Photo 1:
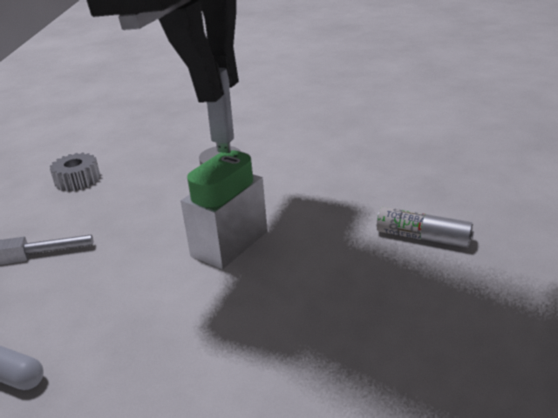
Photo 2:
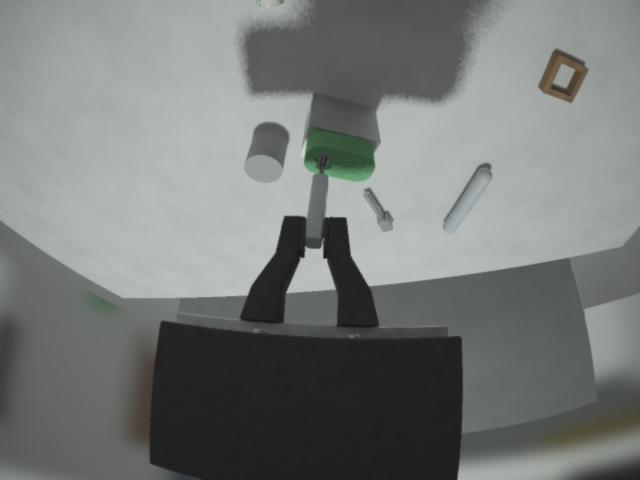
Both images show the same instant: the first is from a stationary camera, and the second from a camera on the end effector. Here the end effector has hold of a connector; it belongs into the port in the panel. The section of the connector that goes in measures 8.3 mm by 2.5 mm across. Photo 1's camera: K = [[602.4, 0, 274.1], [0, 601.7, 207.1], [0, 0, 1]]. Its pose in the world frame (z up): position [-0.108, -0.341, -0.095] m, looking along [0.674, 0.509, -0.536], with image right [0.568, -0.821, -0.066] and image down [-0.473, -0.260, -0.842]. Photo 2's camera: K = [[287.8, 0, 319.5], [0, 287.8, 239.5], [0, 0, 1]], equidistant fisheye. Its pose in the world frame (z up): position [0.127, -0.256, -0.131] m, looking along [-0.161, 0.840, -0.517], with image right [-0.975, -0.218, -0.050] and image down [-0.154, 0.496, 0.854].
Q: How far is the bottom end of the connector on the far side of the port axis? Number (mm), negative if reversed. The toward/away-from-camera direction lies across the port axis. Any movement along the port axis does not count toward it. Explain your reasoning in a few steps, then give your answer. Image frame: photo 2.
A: Photo 2: leading end at (321, 171), port at (323, 161)
Photo 1: leading end at (224, 151), port at (230, 159)
Let g be the gap along the axis, d the offset away from photo 2's camera, and s the offset to the right in photo 2
s ≈ -0.6 mm
In photo 2 it looks 5.4 mm out along the axis: 0.68 g + 0.73 d = 5.4
In photo 1 it looks -3.0 mm across the axis (right is positive): -0.86 d - 0.51 s = -3.0
Solving: g = 3.8 mm, d = 3.8 mm
So: 3.8
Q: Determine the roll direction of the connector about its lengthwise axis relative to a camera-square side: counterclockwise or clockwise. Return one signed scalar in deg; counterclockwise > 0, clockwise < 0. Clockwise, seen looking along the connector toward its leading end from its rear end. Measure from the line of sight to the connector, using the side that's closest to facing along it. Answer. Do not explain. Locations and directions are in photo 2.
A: 5
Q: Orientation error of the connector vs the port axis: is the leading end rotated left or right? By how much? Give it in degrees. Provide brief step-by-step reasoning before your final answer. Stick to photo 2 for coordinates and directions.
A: Leading end at (321, 171)
30 mm back along its center line: (316, 216)
If it were straight, that would be at (318, 216)
The difference has a component of 2.4 px left
At about 2.11 px/mm, that's 2.4 / 2.11 = 1.1 mm
Its rear end leans asin(1.1 / 30) = 2° that way, so its leading end points right
So: right, 2°
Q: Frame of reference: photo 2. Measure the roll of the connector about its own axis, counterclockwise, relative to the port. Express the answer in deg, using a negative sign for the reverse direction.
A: 14
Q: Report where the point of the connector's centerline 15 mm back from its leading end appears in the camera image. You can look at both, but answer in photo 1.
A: (221, 125)
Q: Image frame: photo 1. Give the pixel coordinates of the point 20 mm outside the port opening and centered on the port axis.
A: (226, 125)
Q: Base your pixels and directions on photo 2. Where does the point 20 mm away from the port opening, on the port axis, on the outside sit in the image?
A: (321, 189)
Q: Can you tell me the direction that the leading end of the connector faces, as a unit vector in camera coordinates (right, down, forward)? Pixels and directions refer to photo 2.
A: [0.09, -0.85, 0.51]
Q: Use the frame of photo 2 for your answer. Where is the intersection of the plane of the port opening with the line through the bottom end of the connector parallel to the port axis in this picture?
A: (322, 166)
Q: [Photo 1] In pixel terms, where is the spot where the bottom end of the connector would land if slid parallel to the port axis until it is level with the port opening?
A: (224, 158)
